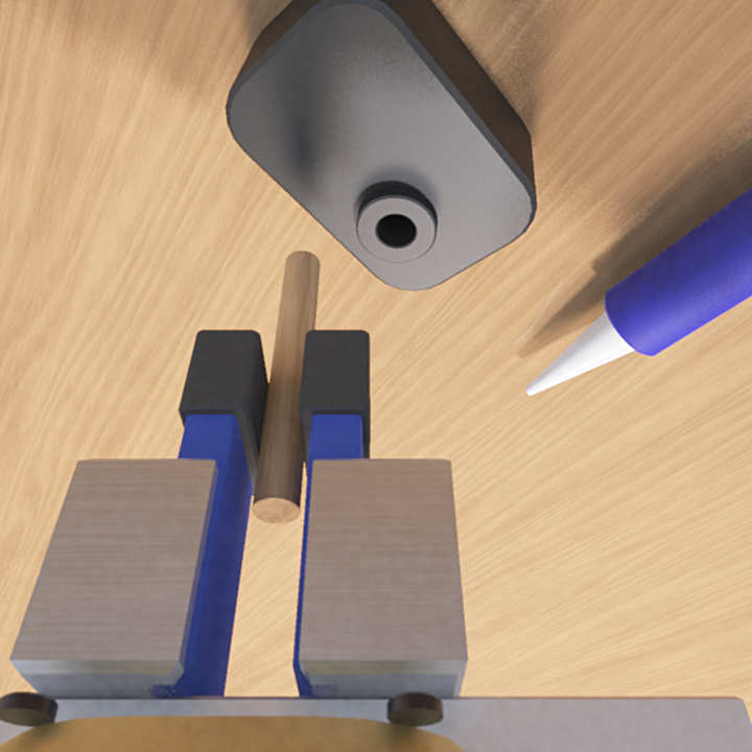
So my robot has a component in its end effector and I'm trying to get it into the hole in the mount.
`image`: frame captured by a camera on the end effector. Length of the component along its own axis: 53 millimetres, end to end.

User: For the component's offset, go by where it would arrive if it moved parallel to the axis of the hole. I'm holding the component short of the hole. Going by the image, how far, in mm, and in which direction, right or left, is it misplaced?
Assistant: 15.8 mm, left
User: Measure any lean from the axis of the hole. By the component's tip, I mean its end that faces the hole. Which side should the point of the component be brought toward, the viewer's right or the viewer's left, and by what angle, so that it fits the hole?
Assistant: The viewer's right, 5.7°
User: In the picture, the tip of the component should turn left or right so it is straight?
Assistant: right
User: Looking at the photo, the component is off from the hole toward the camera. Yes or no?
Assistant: No
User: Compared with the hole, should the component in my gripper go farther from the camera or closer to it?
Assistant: It should go closer to the camera.
